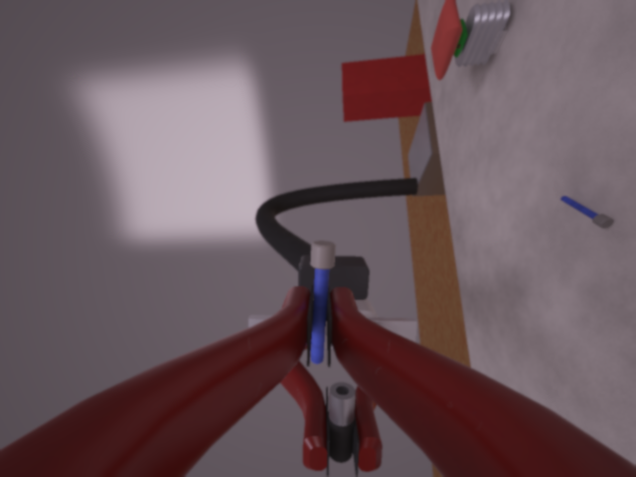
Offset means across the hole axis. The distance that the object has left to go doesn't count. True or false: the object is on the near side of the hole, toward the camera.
True
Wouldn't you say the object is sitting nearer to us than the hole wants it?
Yes
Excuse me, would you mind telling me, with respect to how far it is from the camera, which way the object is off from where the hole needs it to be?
Too near the camera
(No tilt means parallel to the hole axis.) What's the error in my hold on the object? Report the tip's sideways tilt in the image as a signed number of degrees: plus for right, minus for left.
-2°
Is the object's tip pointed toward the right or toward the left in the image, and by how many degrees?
Toward the left, 2°
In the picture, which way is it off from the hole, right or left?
left
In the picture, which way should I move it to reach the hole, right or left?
right
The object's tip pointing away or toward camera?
away
